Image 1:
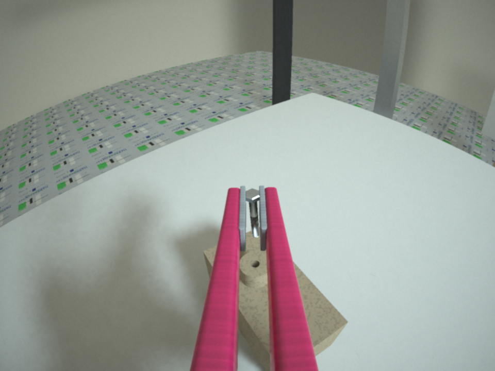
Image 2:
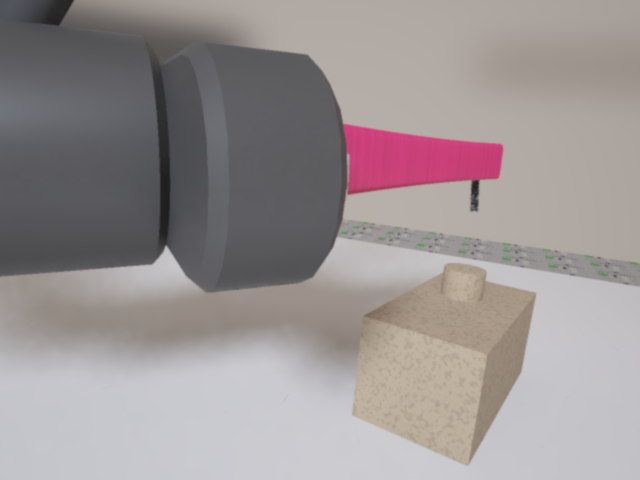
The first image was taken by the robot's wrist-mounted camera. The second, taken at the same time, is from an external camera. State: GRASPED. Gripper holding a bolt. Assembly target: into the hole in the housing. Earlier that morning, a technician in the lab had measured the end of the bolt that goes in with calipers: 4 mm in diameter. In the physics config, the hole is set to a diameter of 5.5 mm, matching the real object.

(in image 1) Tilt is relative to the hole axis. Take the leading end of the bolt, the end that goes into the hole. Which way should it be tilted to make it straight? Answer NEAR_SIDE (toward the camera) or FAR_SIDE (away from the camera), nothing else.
NEAR_SIDE
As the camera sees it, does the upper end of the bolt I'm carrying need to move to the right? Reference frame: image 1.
Yes
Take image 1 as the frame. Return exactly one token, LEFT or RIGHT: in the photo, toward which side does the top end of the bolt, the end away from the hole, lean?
LEFT
